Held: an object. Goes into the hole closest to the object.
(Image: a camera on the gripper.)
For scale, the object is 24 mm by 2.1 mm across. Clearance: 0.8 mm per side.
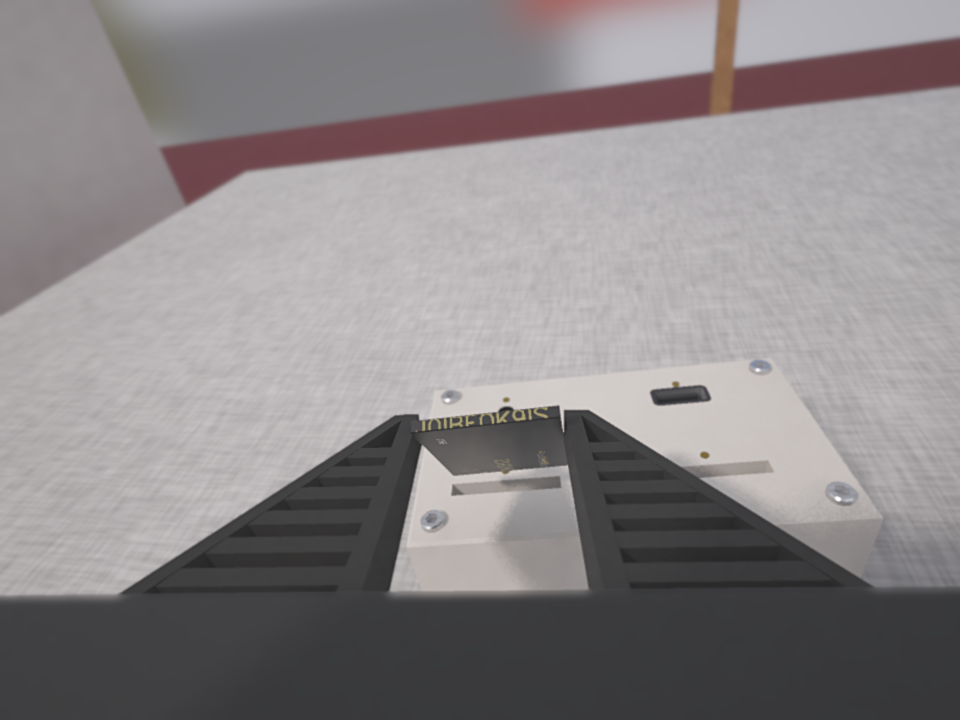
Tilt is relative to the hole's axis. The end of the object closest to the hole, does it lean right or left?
It leans right.
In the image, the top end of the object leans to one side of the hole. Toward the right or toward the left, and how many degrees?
Toward the left, 5°
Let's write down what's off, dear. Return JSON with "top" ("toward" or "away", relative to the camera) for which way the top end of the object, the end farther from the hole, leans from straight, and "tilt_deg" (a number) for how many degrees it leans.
{"top": "toward", "tilt_deg": 31}
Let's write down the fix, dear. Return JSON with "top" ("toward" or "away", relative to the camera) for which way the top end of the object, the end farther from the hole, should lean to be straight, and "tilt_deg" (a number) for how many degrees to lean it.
{"top": "away", "tilt_deg": 31}
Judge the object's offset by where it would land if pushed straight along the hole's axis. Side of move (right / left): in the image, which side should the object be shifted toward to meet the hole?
Left
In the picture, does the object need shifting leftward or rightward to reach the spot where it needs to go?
It needs shifting leftward.
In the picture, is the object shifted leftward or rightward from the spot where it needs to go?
It's shifted rightward.
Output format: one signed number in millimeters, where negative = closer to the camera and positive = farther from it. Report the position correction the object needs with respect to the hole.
6.9
